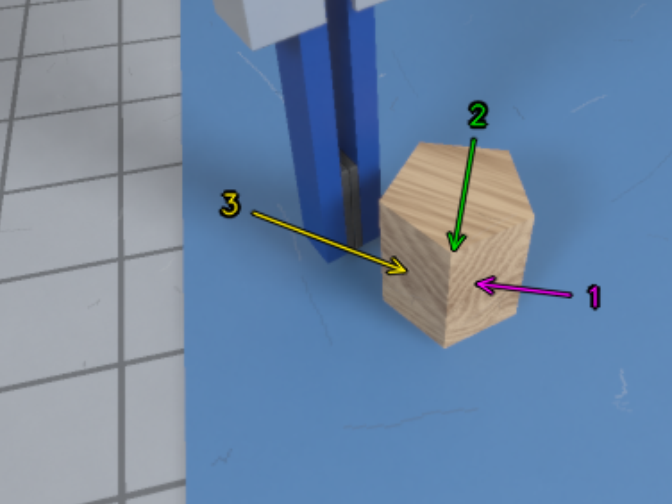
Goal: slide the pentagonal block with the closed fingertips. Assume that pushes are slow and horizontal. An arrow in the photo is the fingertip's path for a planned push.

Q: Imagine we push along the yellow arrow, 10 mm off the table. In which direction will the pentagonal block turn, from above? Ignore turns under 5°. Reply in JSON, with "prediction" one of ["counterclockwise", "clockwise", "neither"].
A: {"prediction": "counterclockwise"}
